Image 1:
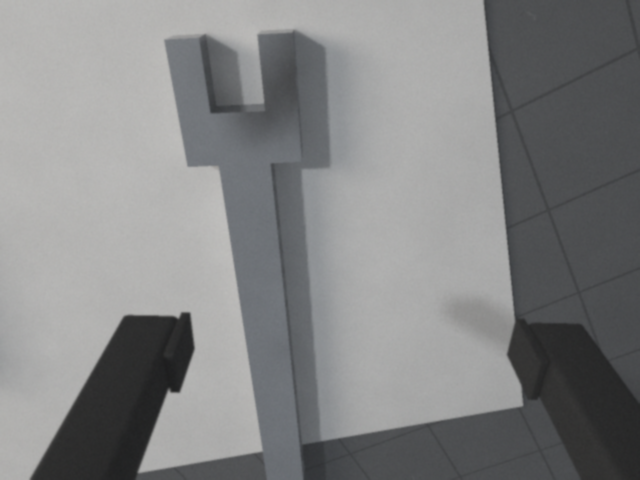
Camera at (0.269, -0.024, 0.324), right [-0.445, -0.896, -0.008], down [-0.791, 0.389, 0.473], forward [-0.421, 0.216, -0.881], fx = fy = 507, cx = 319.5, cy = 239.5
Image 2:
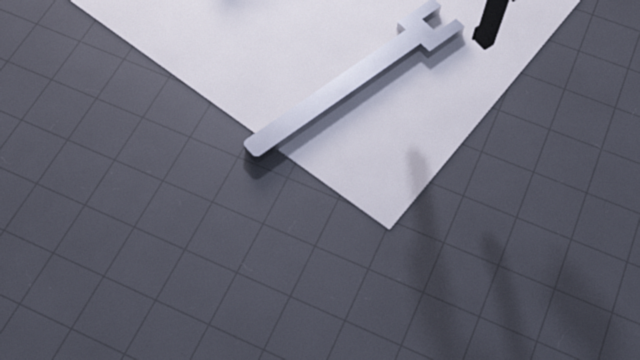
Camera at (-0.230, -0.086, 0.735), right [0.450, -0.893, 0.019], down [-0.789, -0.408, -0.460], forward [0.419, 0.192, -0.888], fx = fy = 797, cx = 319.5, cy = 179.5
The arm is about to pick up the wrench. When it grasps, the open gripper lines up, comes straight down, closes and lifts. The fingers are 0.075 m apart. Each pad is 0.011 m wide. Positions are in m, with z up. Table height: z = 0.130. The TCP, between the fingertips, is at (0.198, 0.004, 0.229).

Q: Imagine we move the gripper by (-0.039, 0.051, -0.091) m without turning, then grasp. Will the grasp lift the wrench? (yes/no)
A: yes

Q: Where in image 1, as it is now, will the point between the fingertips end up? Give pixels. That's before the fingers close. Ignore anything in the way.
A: (275, 306)

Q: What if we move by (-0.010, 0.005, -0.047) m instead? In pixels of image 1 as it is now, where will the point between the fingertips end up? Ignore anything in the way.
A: (344, 269)

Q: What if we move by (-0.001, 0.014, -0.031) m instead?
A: (305, 285)

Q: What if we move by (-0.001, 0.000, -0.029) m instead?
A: (348, 272)

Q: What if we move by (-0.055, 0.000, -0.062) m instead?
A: (403, 332)
